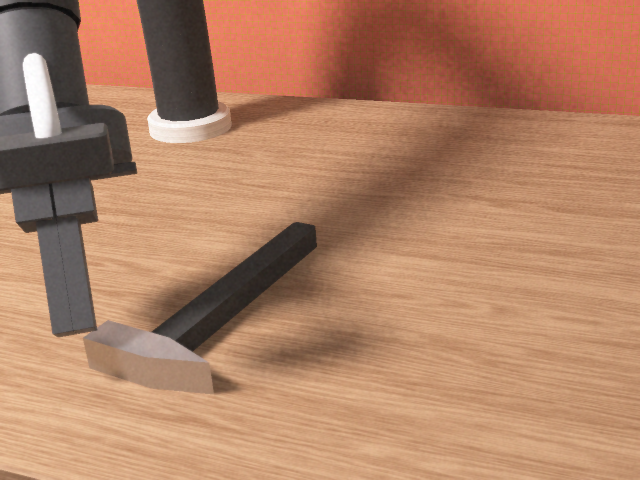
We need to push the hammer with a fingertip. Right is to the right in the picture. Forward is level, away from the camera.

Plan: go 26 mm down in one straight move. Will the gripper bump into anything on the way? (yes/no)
yes
